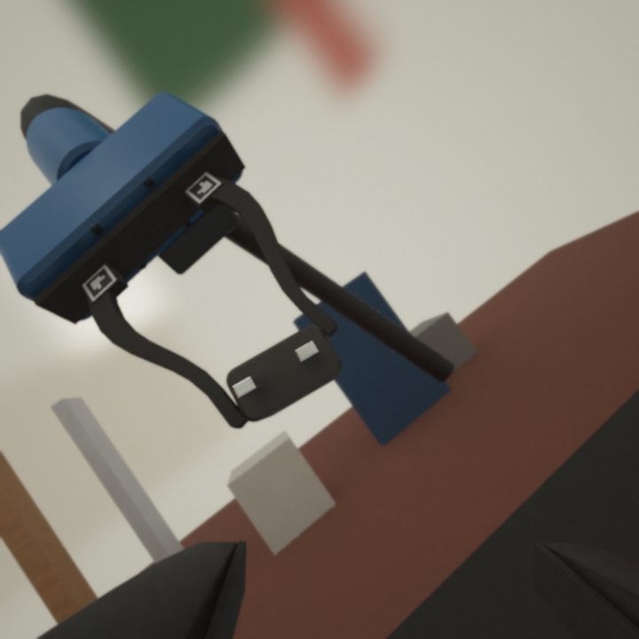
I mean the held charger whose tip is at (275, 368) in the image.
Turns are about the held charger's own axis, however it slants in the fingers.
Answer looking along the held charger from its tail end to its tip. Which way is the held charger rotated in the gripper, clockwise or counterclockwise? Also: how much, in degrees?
15.8° counterclockwise
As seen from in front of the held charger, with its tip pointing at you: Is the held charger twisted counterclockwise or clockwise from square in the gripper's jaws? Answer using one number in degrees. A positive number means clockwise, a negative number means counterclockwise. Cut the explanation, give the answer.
15.8
